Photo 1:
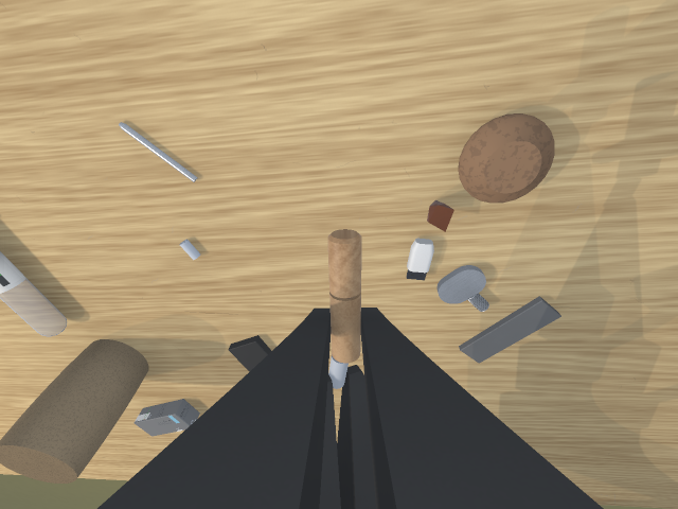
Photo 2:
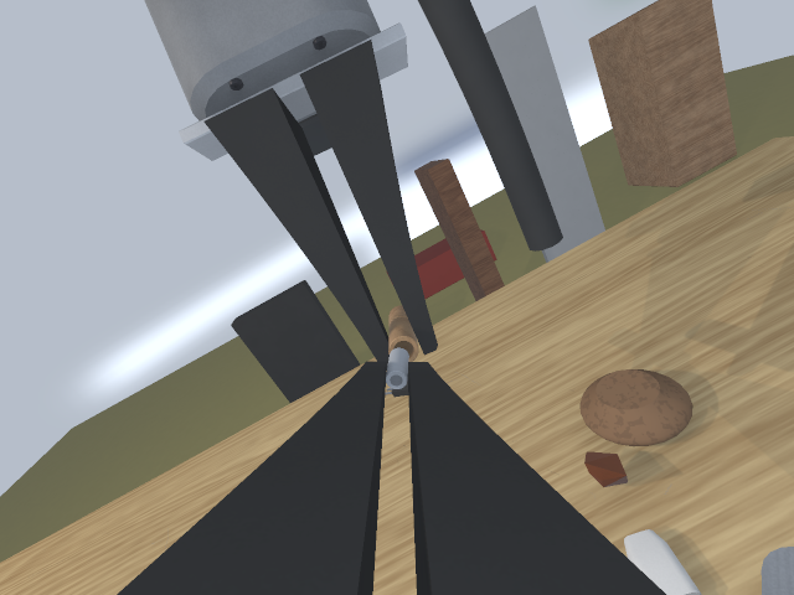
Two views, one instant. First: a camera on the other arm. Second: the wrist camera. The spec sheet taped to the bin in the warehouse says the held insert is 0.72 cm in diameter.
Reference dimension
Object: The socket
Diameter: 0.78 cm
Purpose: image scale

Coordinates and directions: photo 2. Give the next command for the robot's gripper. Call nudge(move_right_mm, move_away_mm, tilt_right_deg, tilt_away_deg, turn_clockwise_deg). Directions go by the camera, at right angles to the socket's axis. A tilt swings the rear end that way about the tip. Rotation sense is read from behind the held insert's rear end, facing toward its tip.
nudge(1.8, -1.4, 6, -9, 0)
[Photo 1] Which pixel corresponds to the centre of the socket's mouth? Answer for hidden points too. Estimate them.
(346, 353)
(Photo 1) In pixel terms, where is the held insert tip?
(340, 356)
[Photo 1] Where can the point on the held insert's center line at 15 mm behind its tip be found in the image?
(336, 380)
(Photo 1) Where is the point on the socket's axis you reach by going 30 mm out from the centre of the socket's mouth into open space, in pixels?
(346, 407)
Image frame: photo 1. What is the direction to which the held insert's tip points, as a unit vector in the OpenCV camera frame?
[0.12, -0.85, -0.51]
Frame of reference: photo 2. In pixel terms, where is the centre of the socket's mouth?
(403, 350)
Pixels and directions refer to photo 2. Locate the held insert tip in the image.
(399, 356)
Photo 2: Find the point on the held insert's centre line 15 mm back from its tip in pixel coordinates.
(396, 379)
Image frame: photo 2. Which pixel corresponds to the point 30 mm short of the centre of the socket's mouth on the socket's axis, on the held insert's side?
(407, 386)
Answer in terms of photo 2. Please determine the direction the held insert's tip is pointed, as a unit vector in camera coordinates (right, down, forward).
[0.07, -0.36, 0.93]
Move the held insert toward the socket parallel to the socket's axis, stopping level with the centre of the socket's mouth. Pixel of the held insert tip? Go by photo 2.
(399, 354)
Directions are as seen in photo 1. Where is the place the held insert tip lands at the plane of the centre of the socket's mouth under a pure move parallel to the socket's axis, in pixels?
(340, 352)
